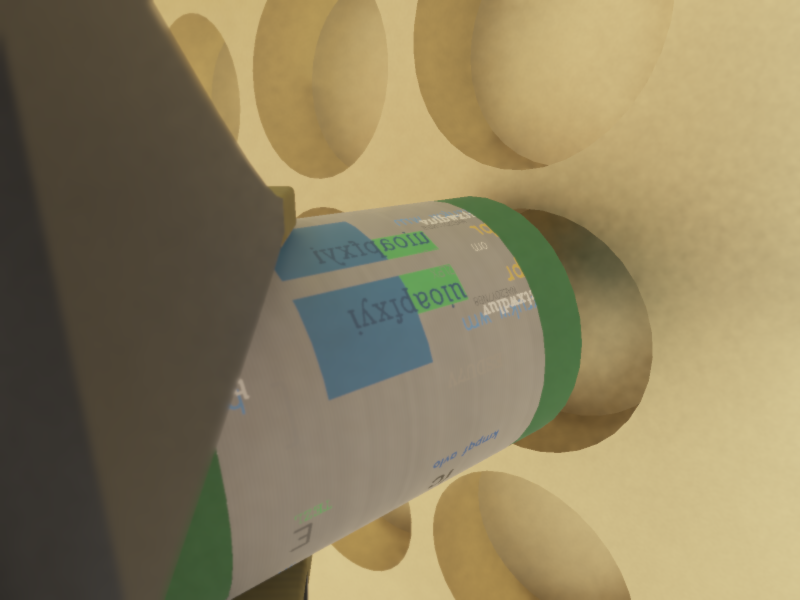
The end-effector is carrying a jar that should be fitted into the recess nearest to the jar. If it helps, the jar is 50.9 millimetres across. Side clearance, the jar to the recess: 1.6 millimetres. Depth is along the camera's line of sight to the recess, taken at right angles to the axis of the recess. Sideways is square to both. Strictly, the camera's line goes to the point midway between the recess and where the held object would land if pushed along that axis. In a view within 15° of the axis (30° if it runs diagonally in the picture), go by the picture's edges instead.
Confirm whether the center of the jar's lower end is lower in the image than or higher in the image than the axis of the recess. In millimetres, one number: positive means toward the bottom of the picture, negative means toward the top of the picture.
-6.9

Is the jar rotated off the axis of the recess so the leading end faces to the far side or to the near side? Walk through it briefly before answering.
Leading end at (481, 316)
50 mm back along its center line: (263, 387)
If it were straight, that would be at (293, 394)
The difference has a component of 29.4 px to the far side
At about 3.58 px/mm, that's 29.4 / 3.58 = 8.2 mm
Its tail end leans asin(8.2 / 50) = 9° that way, so its leading end points to the near side
Answer: Near side

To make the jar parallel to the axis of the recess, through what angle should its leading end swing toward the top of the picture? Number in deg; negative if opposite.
+4

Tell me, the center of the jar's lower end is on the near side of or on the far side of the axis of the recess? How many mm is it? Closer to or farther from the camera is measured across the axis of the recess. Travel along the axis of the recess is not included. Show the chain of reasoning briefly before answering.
Leading end at (481, 316), recess at (521, 334)
Gap along the axis ≈ 7.3 mm
Pushed straight in, it lands at (499, 309)
Its miss has a component of 8.5 px to the far side
Scale that way ≈ 3.85 px/mm
Offset = 8.5 / 3.85 = 2.2 mm
Answer: Far side, 2.2 mm
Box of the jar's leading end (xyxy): [410, 206, 577, 423]
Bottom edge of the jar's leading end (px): (525, 421)
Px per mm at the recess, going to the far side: 3.9
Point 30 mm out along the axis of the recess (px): (437, 376)
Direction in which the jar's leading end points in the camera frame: [0.78, -0.21, 0.59]
